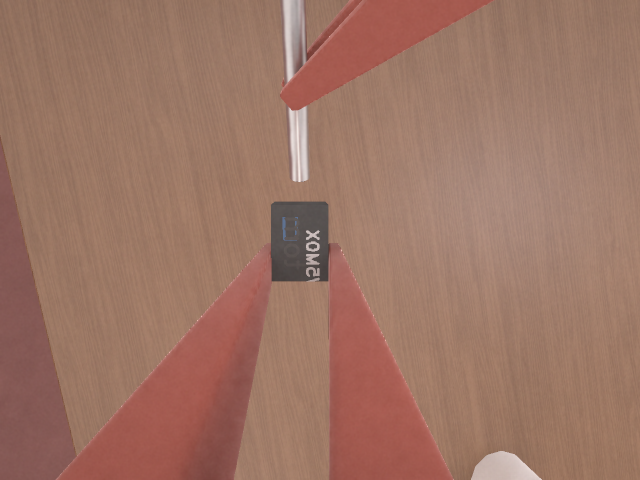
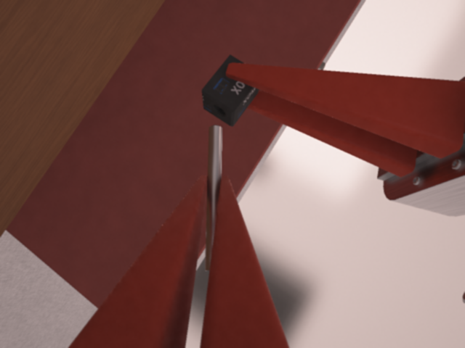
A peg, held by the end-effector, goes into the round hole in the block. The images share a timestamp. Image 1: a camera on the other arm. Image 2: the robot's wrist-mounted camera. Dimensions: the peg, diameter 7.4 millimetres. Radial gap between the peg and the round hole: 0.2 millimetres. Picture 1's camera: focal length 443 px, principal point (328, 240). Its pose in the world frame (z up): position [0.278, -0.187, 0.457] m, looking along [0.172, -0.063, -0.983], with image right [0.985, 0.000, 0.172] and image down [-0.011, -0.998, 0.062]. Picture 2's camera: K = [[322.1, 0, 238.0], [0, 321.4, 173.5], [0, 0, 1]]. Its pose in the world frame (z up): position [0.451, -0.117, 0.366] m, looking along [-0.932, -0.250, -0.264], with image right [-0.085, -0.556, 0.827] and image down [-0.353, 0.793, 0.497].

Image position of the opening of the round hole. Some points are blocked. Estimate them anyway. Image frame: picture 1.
(305, 202)
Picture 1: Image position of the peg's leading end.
(299, 177)
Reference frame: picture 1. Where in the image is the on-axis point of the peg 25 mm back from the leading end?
(297, 110)
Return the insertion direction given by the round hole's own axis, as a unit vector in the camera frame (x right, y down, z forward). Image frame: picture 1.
[0.00, 1.00, 0.06]
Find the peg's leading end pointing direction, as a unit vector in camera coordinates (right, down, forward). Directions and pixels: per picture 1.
[-0.01, 0.79, 0.61]
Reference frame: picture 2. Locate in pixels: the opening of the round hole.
(218, 110)
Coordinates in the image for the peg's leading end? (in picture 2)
(215, 127)
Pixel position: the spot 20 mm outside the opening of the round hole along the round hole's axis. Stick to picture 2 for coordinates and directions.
(197, 138)
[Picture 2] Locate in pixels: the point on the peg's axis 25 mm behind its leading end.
(214, 171)
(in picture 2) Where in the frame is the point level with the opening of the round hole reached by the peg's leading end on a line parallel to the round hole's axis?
(224, 115)
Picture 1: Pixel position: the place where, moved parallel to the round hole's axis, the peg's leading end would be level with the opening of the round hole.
(299, 201)
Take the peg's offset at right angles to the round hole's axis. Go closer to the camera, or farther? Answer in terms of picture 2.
Closer.
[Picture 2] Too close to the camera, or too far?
Too far.
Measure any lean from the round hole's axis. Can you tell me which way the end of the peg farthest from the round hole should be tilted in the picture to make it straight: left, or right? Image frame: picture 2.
Left
